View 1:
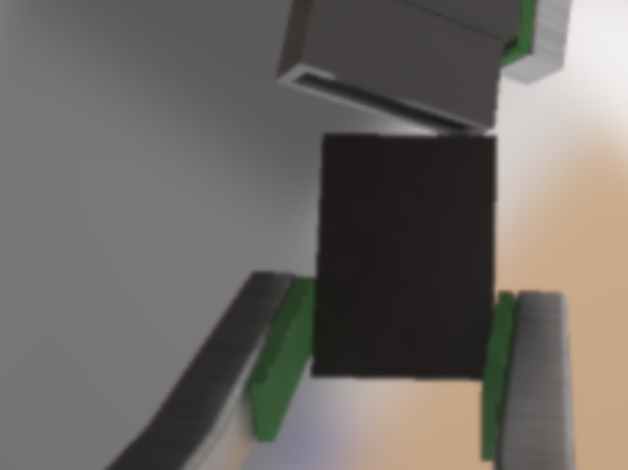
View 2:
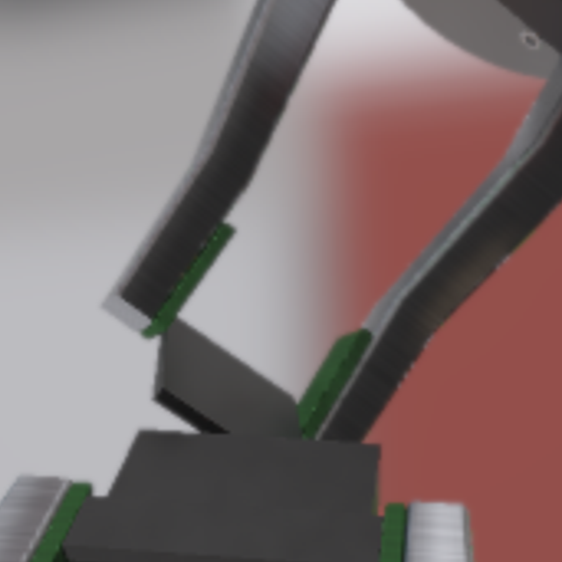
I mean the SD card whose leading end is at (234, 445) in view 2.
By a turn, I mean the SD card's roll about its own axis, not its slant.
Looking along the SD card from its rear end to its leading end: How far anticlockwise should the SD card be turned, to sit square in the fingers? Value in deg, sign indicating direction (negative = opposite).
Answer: 1

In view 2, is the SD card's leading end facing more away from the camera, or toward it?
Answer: toward

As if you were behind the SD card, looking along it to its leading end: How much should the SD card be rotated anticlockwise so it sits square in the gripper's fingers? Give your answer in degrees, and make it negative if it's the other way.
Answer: 1
